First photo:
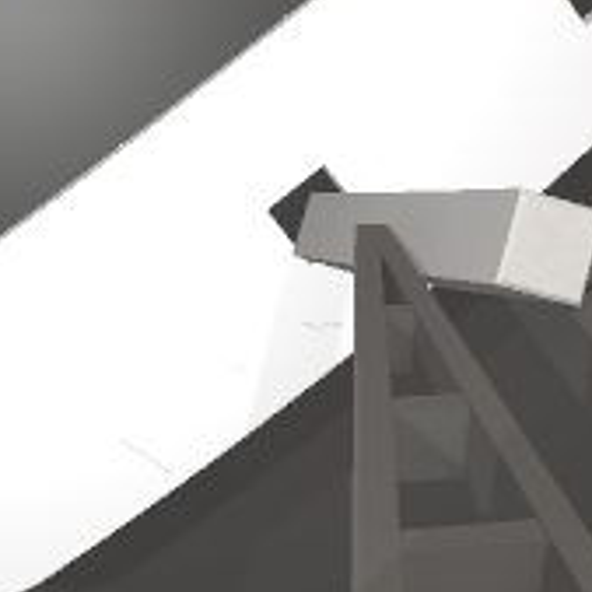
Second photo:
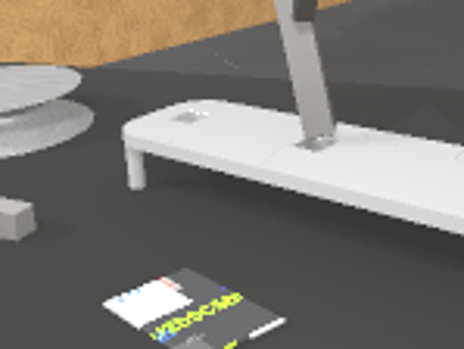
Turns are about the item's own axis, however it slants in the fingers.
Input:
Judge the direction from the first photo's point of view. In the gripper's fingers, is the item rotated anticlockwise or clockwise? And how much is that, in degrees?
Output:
18° clockwise
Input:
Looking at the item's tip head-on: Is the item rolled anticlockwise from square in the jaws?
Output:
yes
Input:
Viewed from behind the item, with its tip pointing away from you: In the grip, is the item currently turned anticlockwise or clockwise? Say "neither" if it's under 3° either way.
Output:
clockwise
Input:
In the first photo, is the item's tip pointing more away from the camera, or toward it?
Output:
away
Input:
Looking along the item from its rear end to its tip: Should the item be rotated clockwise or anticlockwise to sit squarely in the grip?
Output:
anticlockwise
